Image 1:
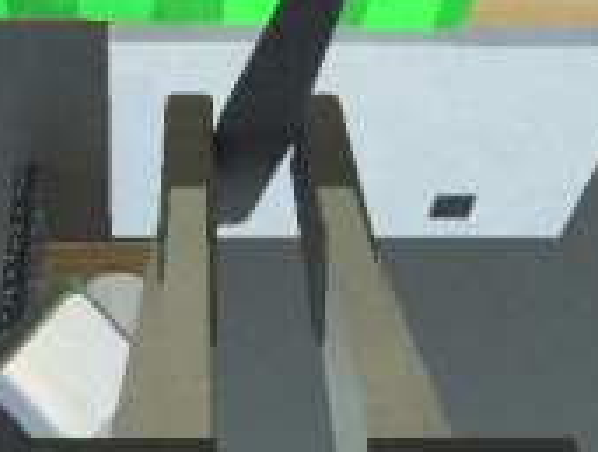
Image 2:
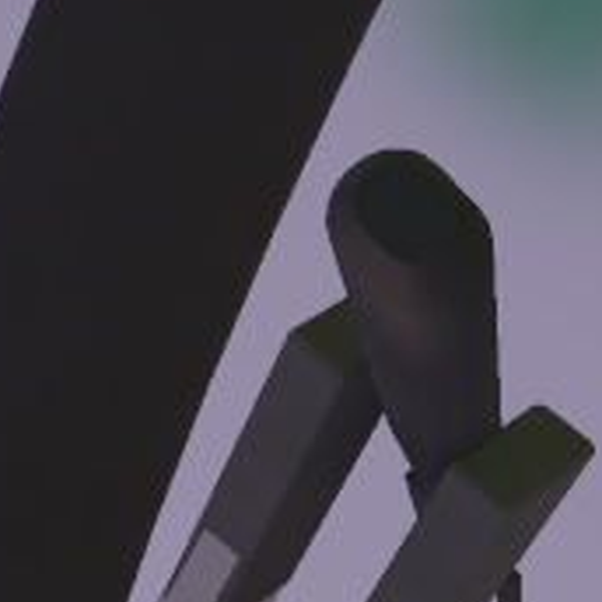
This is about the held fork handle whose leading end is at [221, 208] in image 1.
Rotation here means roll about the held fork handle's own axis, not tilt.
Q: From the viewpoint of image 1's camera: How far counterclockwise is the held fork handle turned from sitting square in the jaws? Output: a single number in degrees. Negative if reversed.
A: 6

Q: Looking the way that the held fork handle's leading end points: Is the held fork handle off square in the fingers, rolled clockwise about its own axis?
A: no

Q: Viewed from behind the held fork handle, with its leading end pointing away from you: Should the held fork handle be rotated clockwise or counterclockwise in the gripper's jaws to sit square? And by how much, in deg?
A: clockwise, 6°

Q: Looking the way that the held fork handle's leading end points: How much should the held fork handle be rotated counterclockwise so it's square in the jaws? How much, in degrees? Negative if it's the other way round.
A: -6
